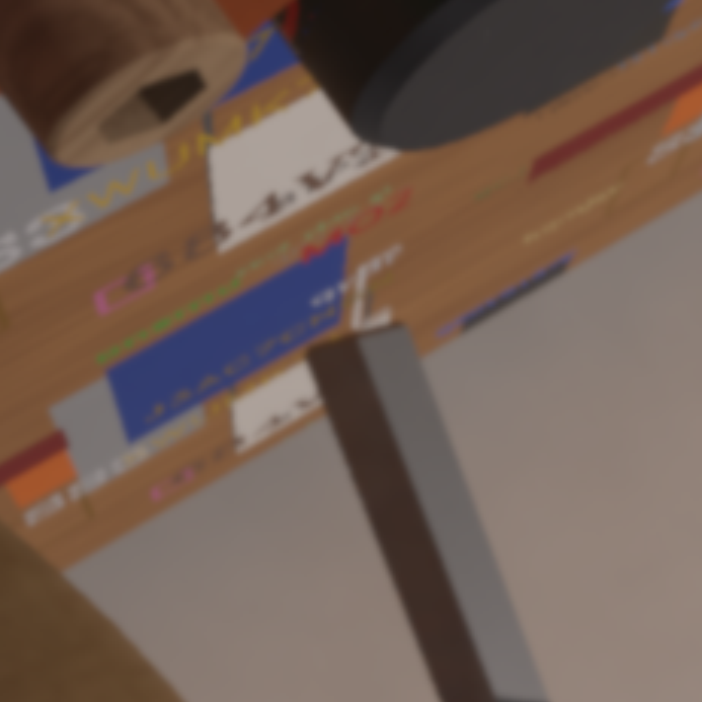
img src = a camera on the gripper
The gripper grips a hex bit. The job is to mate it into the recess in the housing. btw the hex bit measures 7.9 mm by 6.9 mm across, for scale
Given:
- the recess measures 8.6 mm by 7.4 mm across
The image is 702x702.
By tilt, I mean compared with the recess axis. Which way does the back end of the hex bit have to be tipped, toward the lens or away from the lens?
Toward the lens
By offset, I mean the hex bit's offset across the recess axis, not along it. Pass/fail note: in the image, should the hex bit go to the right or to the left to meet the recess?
To the left
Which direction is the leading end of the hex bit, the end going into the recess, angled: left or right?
right
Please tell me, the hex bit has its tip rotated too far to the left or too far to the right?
Too far to the right.
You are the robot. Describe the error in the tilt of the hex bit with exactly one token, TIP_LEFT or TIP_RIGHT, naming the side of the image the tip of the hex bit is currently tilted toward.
TIP_RIGHT
